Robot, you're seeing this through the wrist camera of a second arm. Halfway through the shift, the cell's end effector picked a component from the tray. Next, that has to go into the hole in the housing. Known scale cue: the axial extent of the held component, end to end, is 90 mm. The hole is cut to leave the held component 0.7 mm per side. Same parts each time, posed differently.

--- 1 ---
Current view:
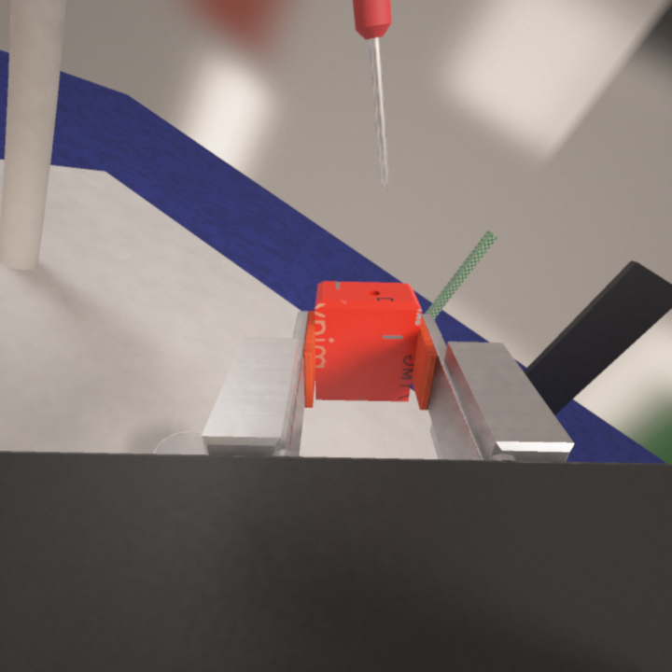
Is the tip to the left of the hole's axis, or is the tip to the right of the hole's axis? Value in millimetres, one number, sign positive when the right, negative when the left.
1
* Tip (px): (385, 192)
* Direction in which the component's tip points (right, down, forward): [0.15, 0.79, 0.59]

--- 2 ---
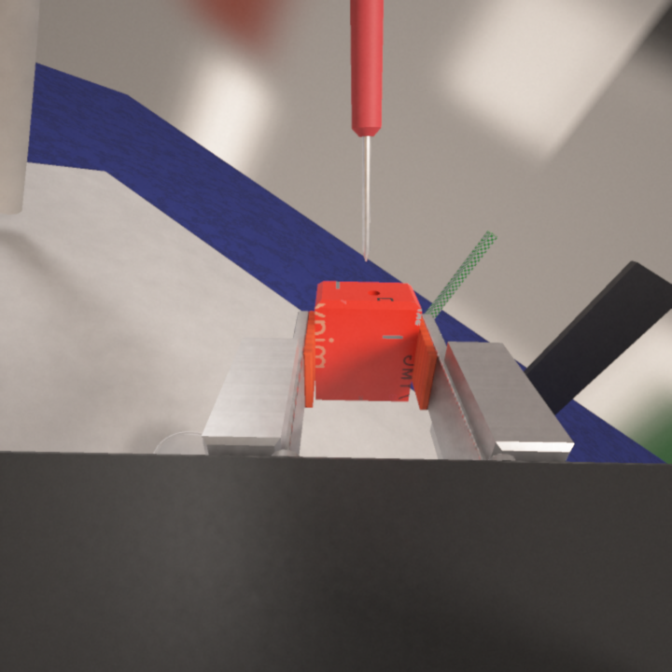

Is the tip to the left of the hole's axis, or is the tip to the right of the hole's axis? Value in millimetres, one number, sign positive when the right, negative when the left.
-3
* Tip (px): (366, 261)
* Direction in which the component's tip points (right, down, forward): [0.03, 0.91, 0.42]

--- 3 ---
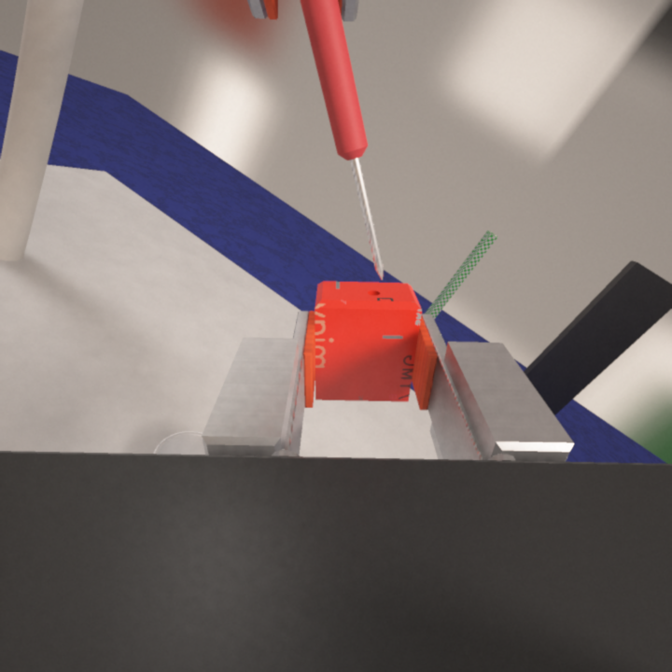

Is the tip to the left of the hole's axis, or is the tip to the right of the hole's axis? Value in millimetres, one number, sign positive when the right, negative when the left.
2
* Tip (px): (382, 279)
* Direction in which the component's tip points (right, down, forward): [0.26, 0.85, 0.45]
